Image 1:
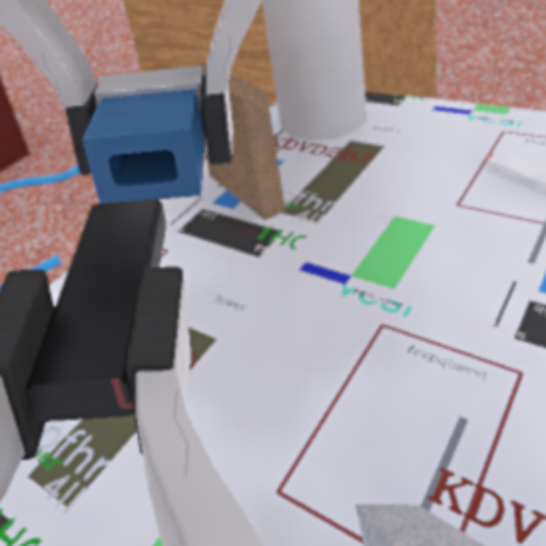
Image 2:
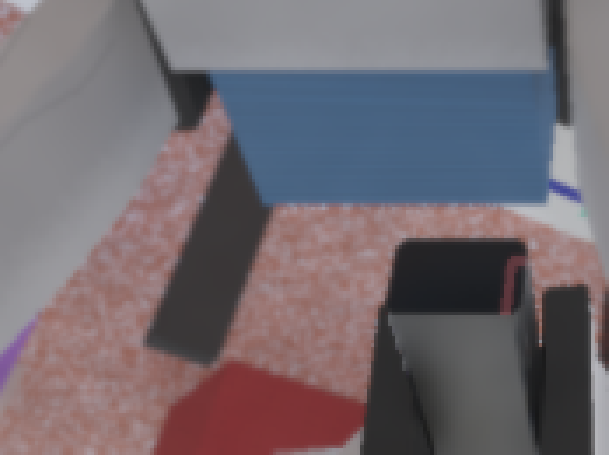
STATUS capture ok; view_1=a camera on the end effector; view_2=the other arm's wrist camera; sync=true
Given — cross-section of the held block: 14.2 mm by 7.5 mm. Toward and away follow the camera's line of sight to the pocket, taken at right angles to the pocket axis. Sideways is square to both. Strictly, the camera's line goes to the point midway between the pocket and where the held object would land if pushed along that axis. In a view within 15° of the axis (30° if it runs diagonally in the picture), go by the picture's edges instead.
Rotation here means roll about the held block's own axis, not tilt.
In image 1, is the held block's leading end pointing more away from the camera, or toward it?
away
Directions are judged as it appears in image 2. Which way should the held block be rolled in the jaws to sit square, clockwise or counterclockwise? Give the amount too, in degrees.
counterclockwise, 4.9°
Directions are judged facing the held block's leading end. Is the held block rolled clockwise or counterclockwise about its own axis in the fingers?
clockwise
